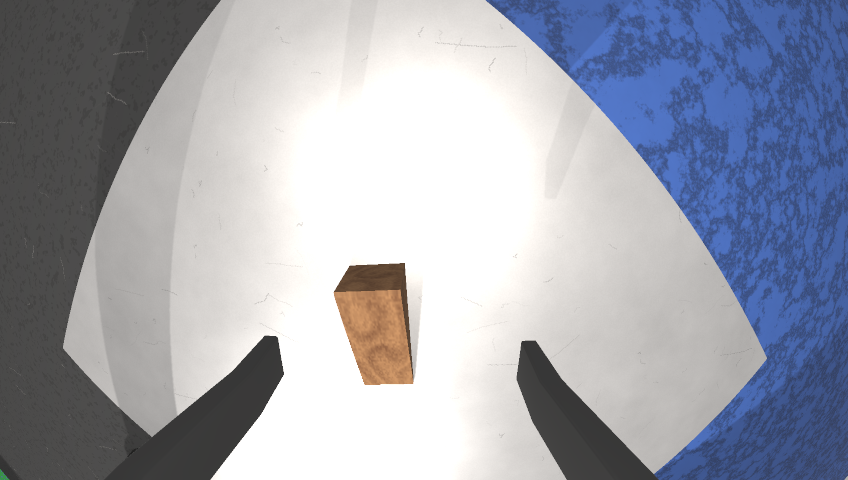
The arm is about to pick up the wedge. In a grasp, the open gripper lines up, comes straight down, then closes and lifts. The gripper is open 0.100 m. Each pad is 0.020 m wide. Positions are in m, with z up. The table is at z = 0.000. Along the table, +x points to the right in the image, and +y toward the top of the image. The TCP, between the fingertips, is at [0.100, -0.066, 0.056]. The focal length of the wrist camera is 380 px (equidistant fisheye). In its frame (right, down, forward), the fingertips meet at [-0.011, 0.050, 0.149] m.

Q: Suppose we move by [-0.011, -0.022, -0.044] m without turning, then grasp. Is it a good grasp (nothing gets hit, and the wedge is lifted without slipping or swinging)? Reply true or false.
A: true

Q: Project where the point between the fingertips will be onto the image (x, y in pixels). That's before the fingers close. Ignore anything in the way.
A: [383, 352]

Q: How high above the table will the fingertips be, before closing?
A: 0.012 m

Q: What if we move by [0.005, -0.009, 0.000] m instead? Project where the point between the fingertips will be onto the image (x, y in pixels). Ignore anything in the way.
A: [410, 379]

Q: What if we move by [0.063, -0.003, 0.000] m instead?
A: [547, 363]

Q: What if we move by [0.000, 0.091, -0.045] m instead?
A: [400, 132]

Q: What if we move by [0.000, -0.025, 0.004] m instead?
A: [398, 414]

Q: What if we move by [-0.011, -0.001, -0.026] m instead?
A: [378, 334]

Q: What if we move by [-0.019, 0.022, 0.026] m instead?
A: [331, 345]
